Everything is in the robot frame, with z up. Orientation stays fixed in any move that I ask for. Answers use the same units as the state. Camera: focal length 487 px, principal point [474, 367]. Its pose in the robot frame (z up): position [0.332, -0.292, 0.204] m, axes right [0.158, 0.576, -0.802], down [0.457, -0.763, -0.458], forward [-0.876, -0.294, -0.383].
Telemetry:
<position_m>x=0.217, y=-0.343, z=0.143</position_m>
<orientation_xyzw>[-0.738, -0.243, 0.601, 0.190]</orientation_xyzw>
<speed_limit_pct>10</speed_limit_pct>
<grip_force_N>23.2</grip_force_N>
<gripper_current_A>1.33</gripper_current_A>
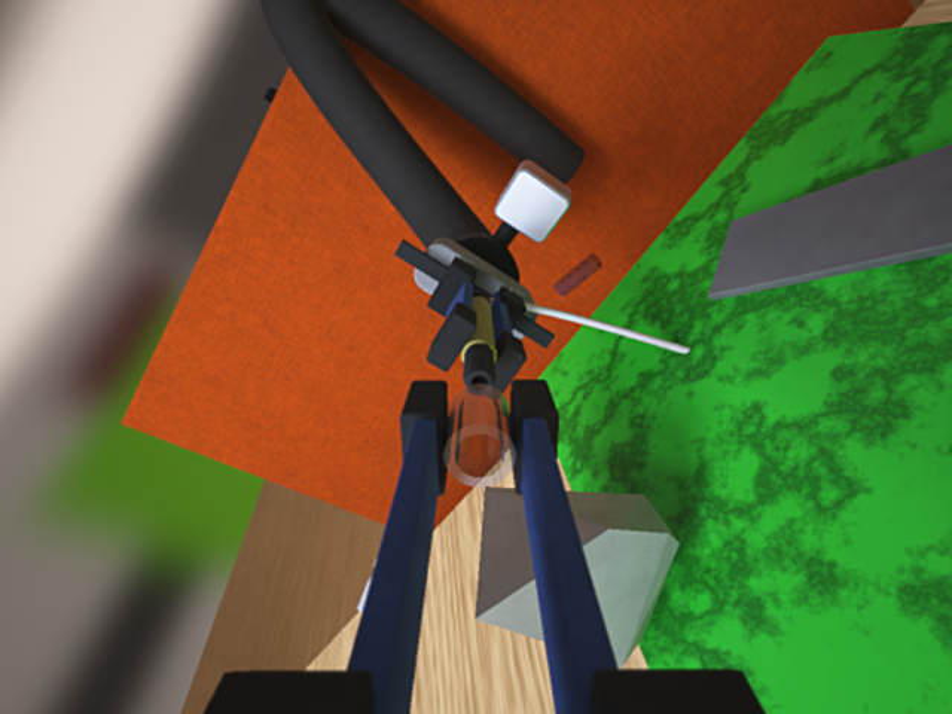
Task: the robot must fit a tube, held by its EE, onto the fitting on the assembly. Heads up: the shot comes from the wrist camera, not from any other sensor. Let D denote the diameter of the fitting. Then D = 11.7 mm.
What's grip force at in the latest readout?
23.2 N

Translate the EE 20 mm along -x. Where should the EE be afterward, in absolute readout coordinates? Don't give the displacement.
x=0.197, y=-0.343, z=0.143
